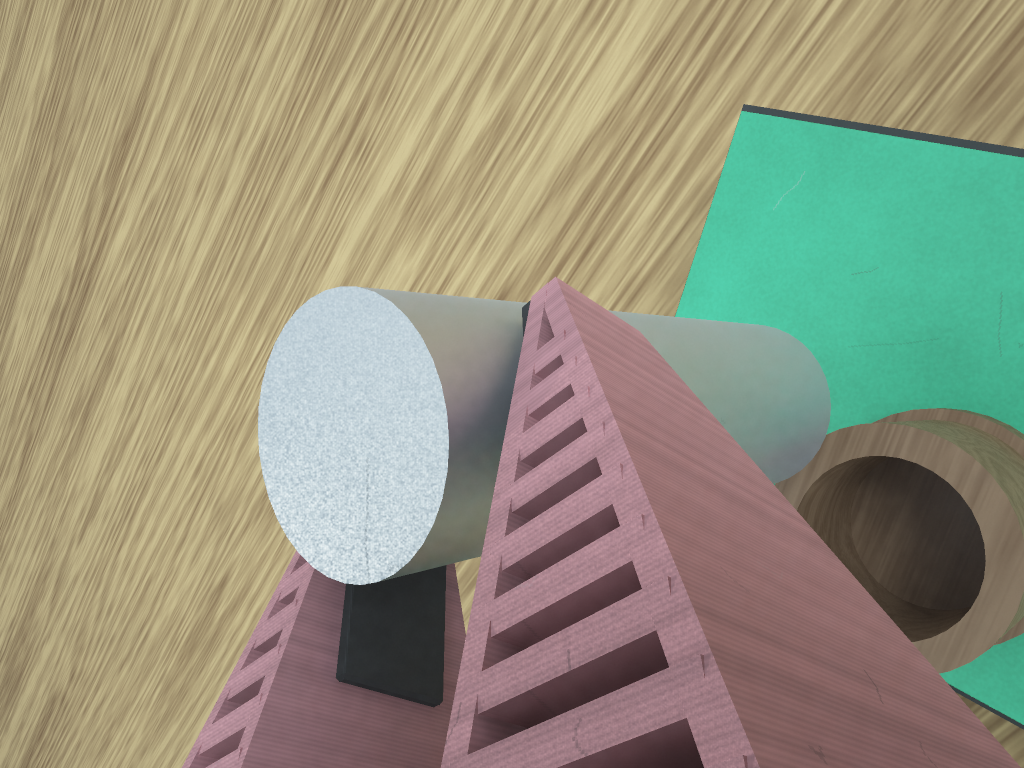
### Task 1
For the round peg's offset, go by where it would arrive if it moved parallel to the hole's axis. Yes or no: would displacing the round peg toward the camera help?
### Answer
Yes
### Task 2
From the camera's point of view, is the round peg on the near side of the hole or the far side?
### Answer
The far side.
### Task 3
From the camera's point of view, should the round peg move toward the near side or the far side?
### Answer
Toward the near side.
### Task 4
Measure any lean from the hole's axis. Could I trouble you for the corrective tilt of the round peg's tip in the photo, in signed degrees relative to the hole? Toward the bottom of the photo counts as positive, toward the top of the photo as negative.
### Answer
+2°
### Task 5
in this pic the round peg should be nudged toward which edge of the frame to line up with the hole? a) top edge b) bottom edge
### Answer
b
